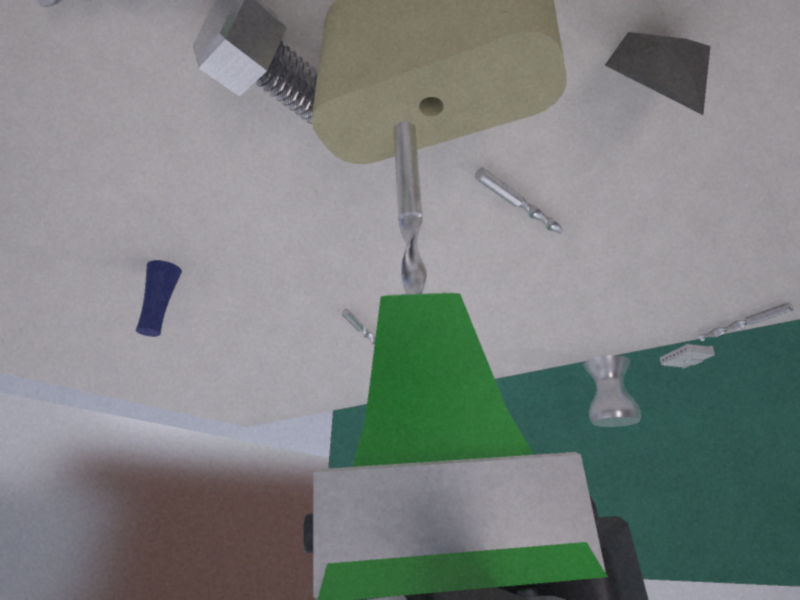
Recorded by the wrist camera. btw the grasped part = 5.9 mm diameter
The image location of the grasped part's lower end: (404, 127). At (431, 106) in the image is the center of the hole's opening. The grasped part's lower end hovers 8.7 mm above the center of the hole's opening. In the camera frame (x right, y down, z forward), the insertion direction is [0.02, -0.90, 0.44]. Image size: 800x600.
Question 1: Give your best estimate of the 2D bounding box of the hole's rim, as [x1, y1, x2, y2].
[418, 96, 443, 116]
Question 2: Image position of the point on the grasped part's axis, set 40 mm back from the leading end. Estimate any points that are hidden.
(413, 264)
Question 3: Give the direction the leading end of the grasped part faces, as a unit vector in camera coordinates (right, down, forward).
[-0.05, -0.91, 0.41]
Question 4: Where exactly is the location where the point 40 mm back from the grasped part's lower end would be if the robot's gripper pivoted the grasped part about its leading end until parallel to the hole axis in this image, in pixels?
(401, 261)
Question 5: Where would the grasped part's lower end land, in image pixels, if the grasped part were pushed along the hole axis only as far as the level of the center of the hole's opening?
(405, 103)
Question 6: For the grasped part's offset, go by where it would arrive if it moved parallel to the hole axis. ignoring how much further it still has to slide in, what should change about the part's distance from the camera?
make it farther
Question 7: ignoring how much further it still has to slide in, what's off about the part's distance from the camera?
it's too close
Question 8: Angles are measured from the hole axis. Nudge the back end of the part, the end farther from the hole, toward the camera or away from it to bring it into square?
Toward the camera
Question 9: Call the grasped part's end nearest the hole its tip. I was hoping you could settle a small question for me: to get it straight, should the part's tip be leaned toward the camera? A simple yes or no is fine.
No
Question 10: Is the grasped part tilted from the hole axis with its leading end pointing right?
no
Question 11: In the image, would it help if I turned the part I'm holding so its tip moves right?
Yes
